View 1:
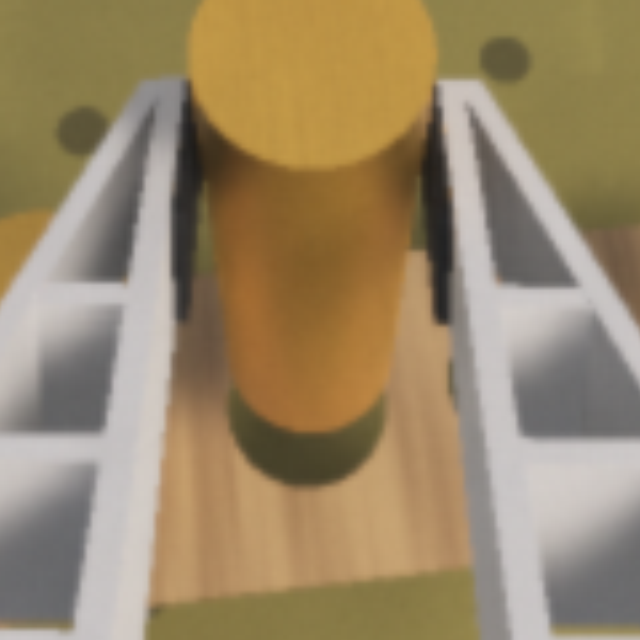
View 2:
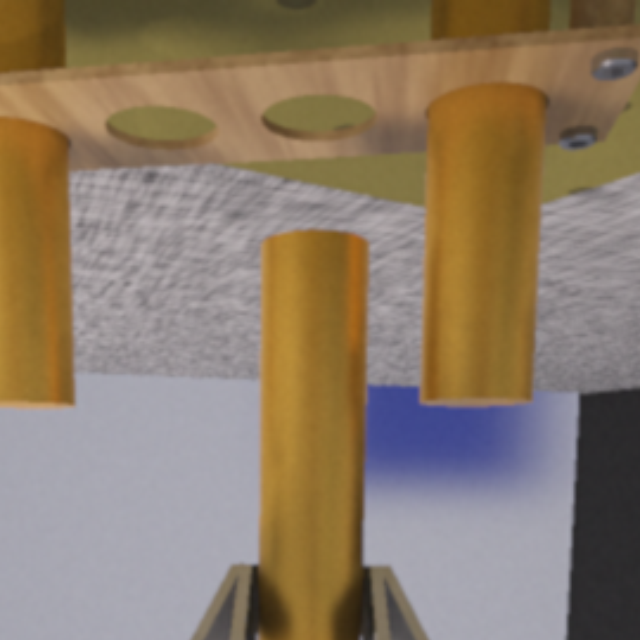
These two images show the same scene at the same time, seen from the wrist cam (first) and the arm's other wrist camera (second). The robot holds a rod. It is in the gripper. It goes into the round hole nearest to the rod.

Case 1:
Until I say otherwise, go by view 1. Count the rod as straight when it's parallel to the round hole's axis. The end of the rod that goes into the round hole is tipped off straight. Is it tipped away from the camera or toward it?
away
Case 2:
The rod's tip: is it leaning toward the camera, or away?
away
